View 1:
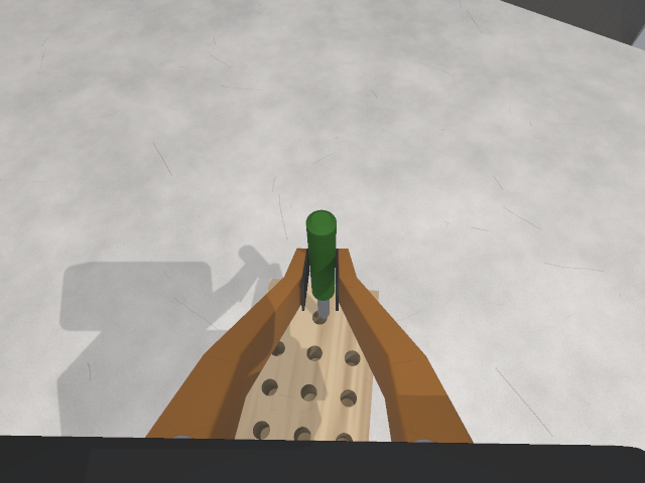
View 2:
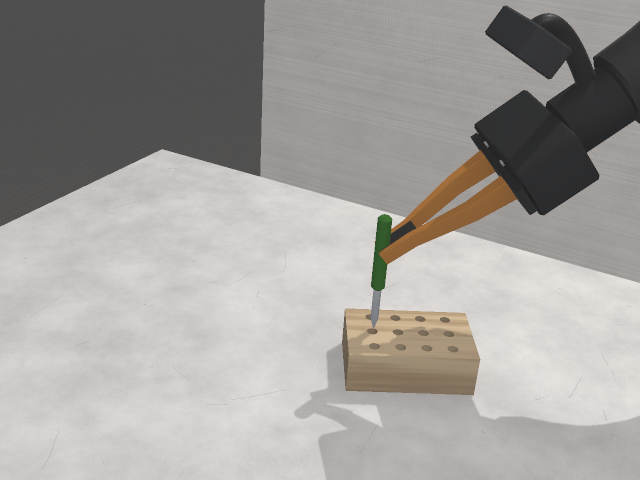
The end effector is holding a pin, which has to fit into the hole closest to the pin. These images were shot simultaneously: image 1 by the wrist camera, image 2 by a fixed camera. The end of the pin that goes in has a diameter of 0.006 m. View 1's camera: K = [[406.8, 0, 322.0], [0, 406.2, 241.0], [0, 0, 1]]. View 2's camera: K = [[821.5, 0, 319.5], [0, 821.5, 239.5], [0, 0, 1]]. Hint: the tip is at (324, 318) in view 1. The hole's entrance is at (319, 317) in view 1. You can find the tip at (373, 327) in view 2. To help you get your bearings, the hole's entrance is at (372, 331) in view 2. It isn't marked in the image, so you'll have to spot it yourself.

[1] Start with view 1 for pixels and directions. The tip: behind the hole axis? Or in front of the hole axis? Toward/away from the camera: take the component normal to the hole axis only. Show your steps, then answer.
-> View 1: tip at (324, 318), hole at (319, 317)
View 2: tip at (373, 327), hole at (372, 331)
Let g be the gap along the axis, d the offset away from view 1's camera, and s the offset to the right in view 1
s ≈ 2.3 mm
In view 1 it looks -0.7 mm out along the axis: 0.35 g + 0.94 d - 0.01 s = -0.7
In view 2 it looks 2.7 mm out along the axis: 0.83 g - 0.17 d + 0.53 s = 2.7
Solving: g = 1.5 mm, d = -1.3 mm
Answer: in front

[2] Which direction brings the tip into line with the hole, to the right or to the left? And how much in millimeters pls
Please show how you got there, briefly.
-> Tip at (324, 318), hole at (319, 317)
Gap along the axis ≈ 1.5 mm
Pushed straight in, it lands at (324, 319)
Its miss has a component of 4.3 px to the right
Scale that way ≈ 1.86 px/mm
Offset = 4.3 / 1.86 = 2.3 mm
Answer: left, 2.3 mm
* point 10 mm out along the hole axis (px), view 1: (319, 310)
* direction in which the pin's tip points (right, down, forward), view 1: [0.01, 0.51, 0.86]
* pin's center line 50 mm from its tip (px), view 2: (379, 270)
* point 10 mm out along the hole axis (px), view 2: (373, 320)
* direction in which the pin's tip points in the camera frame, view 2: [-0.06, 0.88, 0.47]
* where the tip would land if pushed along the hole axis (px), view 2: (373, 329)
